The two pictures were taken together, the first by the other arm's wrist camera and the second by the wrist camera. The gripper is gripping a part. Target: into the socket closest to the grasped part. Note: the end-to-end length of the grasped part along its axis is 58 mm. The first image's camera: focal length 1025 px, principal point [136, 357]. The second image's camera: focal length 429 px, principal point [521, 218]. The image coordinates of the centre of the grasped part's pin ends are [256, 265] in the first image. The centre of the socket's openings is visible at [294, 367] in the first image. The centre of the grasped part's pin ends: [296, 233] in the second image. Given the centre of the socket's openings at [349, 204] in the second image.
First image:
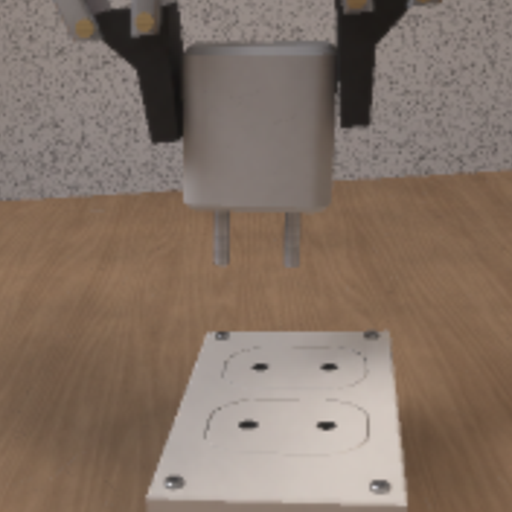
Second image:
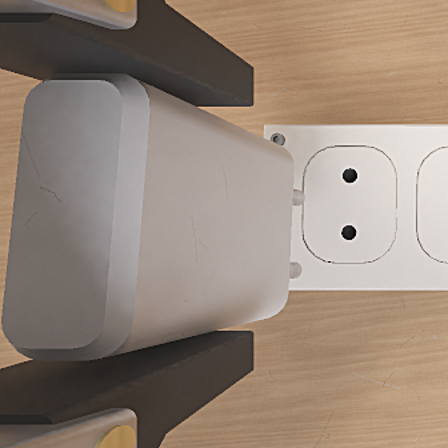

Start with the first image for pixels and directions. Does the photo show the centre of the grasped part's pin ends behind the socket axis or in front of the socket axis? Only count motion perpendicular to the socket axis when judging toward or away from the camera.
Behind
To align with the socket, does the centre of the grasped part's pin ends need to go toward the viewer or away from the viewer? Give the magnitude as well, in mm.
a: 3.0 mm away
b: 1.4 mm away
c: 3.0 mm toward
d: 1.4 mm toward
c
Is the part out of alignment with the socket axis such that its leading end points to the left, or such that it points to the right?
Left
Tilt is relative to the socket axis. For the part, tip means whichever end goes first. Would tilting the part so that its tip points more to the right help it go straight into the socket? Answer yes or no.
yes
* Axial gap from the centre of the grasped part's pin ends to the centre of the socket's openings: 29.0 mm
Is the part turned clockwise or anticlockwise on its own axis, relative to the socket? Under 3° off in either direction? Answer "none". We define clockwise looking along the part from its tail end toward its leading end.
none
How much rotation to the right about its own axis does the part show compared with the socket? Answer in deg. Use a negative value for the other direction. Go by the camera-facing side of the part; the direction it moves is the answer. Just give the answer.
0
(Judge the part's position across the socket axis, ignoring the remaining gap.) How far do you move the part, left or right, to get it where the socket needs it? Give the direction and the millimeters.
9.7 mm right
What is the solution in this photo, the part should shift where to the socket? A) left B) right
B
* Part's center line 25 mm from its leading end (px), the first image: [257, 174]
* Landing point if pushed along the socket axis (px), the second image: [342, 233]
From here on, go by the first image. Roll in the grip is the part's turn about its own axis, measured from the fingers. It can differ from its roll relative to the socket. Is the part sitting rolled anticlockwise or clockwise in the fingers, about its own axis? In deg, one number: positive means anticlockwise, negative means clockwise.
0
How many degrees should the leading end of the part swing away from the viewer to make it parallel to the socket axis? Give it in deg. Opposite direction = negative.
0
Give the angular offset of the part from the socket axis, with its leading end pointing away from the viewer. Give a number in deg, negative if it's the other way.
0
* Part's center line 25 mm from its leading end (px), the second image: [233, 227]
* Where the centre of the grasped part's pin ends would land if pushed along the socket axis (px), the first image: [259, 364]
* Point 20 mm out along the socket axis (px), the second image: [321, 199]
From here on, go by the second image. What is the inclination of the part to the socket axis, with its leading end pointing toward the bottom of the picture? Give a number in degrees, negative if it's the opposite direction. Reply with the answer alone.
+3
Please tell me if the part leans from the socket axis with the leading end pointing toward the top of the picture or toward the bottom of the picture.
Down
